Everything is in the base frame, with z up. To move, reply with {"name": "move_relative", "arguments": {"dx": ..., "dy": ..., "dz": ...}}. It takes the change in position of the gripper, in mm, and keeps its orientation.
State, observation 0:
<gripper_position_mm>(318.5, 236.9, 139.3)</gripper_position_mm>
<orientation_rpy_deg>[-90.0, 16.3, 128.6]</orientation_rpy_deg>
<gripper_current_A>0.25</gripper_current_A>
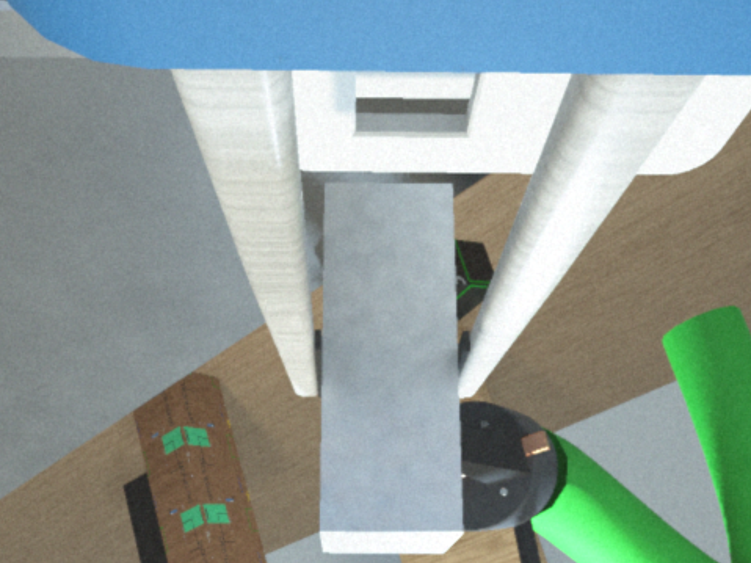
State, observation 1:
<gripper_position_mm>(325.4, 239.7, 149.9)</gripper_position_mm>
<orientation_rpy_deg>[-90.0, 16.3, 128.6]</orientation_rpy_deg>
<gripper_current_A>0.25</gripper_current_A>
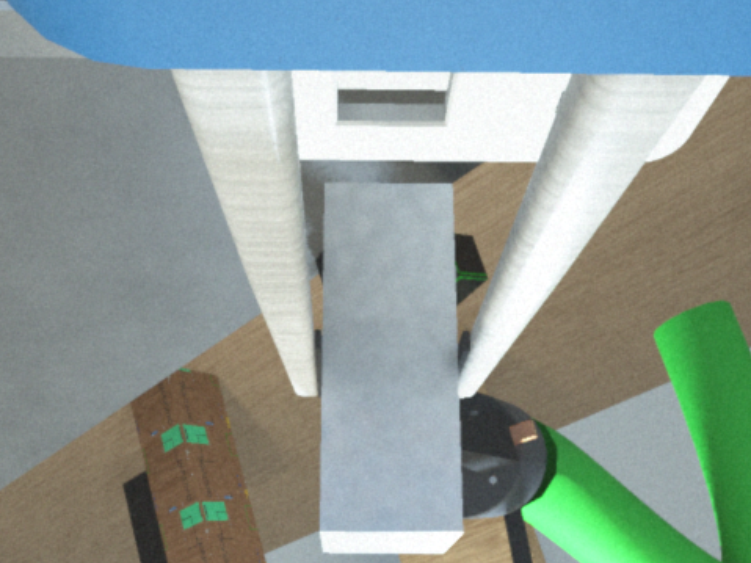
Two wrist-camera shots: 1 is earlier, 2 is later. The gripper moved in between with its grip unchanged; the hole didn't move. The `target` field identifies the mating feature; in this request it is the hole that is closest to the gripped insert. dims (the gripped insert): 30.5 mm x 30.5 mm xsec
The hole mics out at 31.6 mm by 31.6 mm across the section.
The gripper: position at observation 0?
(318.5, 236.9, 139.3)

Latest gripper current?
0.25 A
